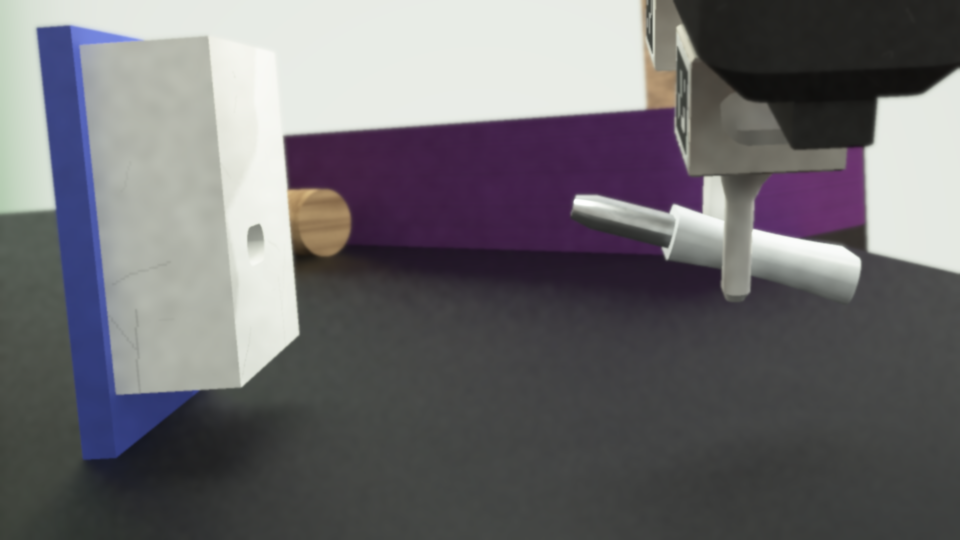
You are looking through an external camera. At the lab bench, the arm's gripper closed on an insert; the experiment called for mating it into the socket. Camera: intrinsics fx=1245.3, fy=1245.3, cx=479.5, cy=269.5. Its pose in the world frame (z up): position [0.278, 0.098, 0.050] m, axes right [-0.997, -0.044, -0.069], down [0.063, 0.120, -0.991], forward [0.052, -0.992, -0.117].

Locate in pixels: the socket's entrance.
[256, 244]
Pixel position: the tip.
[573, 206]
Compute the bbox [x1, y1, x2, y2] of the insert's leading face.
[570, 195, 576, 218]
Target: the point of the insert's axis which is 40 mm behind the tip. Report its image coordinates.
[803, 264]
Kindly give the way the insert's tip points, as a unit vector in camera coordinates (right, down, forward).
[-0.97, -0.25, 0.05]
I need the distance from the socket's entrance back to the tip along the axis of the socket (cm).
5.60 cm
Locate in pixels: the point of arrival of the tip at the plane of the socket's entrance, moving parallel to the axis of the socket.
[249, 228]
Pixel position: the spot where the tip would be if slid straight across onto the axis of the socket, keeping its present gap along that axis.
[573, 223]
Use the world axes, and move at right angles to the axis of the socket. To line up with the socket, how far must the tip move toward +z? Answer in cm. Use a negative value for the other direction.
-0.32
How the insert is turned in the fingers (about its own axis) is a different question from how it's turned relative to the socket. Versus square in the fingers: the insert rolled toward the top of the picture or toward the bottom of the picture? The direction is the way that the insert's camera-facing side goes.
Up
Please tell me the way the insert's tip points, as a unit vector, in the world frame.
[0.95, -0.04, 0.31]
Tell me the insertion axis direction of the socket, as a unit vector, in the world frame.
[1.00, 0.00, 0.00]
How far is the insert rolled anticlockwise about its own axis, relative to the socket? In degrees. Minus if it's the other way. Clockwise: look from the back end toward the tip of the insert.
+2
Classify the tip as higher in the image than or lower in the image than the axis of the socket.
Higher
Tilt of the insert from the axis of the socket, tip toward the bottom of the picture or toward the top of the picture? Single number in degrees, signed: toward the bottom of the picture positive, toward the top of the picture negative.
-18
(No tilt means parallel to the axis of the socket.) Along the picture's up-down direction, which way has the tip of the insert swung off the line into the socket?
Upward
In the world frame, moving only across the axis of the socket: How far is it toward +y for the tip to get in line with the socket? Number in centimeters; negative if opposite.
-0.39
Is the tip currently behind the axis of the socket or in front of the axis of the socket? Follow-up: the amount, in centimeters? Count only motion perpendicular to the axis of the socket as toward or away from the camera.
In front, 0.42 cm
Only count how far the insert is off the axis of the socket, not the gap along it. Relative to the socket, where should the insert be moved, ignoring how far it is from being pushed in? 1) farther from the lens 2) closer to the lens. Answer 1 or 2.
1
